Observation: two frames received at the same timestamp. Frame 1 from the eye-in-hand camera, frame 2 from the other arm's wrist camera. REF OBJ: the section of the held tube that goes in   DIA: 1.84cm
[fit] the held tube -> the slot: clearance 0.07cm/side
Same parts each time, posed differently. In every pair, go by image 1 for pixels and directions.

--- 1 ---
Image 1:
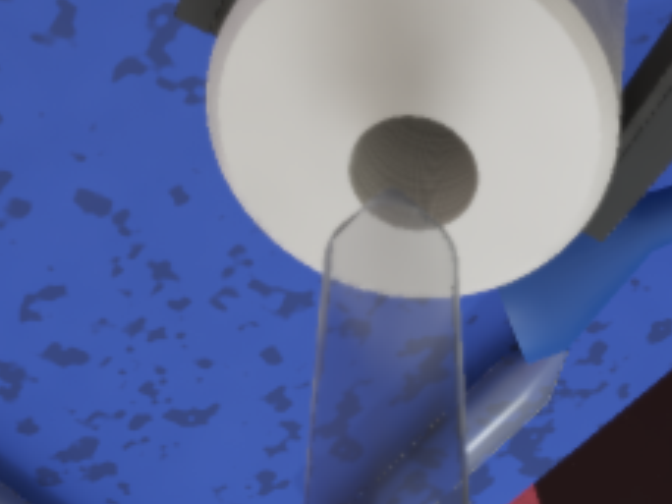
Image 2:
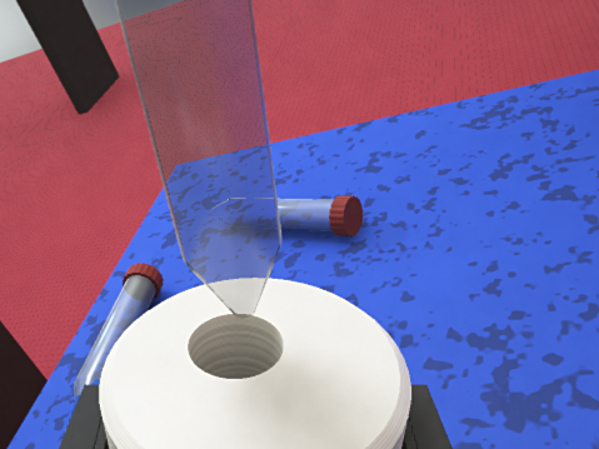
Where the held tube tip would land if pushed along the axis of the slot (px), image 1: (400, 171)
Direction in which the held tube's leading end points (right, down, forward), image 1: [0.01, -0.60, 0.80]
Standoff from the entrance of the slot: 9 mm

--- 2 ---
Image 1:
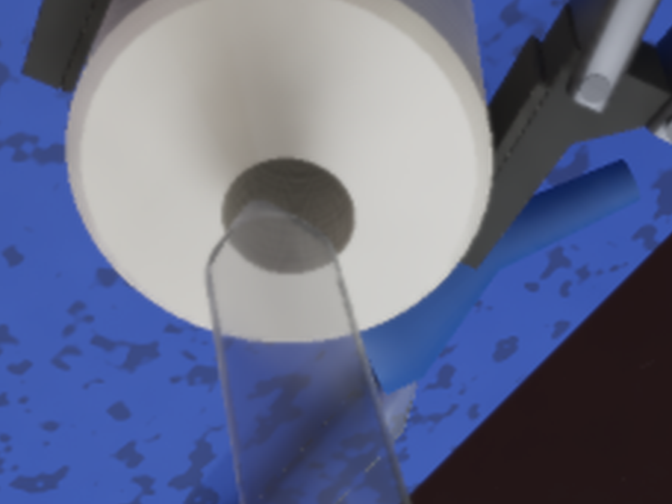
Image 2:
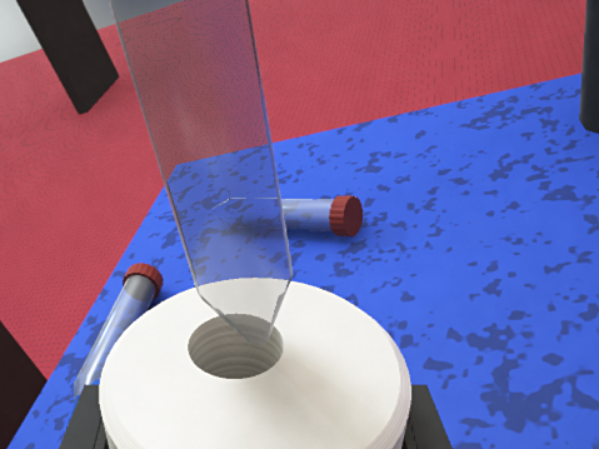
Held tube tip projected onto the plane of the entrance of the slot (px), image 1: (259, 207)
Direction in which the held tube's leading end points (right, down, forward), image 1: [-0.18, -0.58, 0.80]
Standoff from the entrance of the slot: 2 mm

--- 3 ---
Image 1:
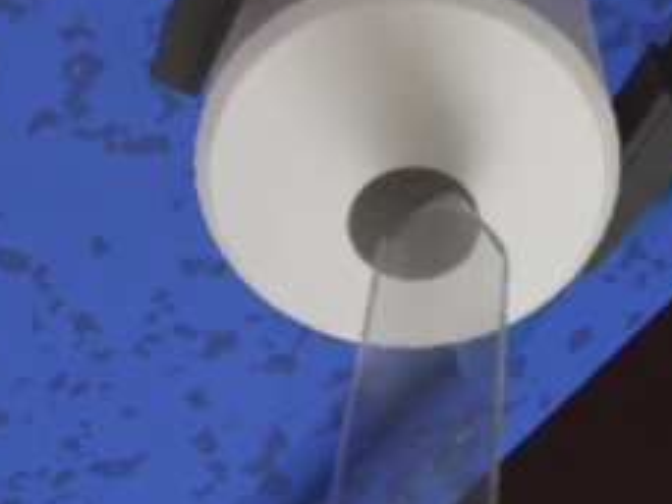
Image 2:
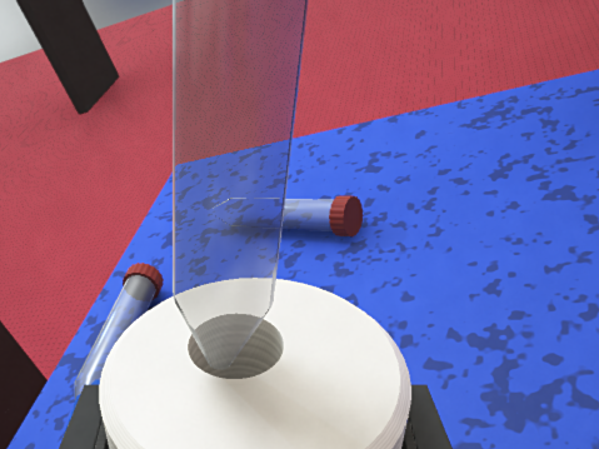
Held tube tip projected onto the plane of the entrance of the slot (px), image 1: (450, 204)
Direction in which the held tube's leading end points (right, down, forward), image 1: [0.10, -0.59, 0.80]
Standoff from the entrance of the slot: 1 mm
